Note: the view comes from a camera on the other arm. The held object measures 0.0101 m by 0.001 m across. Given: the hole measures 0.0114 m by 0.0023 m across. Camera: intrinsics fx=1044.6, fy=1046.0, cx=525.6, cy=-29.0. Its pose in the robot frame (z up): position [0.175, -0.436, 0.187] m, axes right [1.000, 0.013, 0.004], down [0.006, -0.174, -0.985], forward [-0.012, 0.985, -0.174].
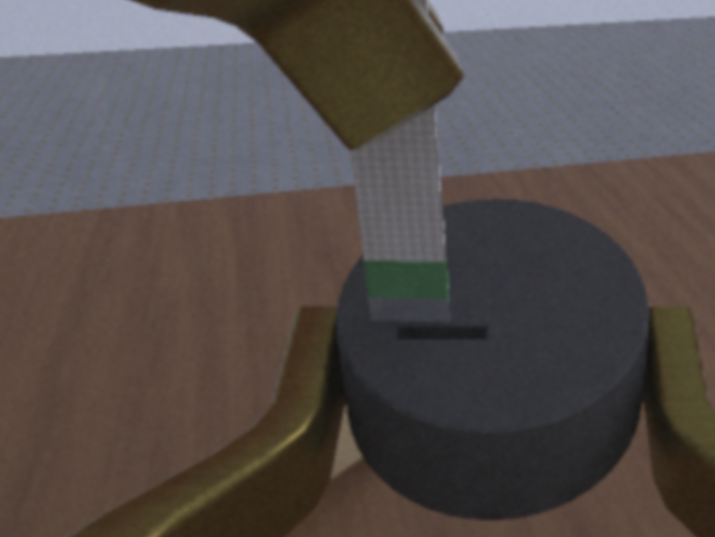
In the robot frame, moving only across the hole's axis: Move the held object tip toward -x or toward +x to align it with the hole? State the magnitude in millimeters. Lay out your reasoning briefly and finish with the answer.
Move to the right ≈ 3.8 mm, along [0.99, 0.14, 0.04]
Move further from the camera ≈ -1.3 mm, along [-0.14, 0.94, 0.30]
x: 3.8 × 0.99 + -1.3 × -0.14 = 3.9 mm
=> 3.9 mm +x

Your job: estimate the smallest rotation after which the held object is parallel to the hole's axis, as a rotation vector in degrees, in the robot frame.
[-1, 1, 0]

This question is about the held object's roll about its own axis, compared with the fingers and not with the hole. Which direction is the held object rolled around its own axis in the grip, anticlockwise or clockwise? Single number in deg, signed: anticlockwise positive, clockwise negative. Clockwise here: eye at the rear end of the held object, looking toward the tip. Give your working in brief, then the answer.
Across its tip, its midline runs from (371, 317) to (450, 319)
Square in the fingers, that would run from (371, 327) to (449, 309)
So it's rolled about 19° clockwise
=> -19

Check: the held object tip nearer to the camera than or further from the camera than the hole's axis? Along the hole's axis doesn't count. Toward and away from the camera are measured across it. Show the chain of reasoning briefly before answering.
Tip at (411, 318), hole at (441, 331)
Gap along the axis ≈ 1.4 mm
Pushed straight in, it lands at (411, 326)
Its miss has a component of 7.9 px further from the camera
Scale that way ≈ 5.97 px/mm
Offset = 7.9 / 5.97 = 1.3 mm
=> further

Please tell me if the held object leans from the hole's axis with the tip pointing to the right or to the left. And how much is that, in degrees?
1° right

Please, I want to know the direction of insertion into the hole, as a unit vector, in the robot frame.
[0.00, 0.30, -0.95]

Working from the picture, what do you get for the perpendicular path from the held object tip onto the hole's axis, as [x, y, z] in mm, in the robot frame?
[3.9, -0.7, -0.2]
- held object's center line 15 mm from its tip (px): (402, 228)
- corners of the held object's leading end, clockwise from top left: (372, 314), (450, 316), (449, 322), (371, 320)
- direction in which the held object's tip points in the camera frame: [0.02, 0.88, 0.48]
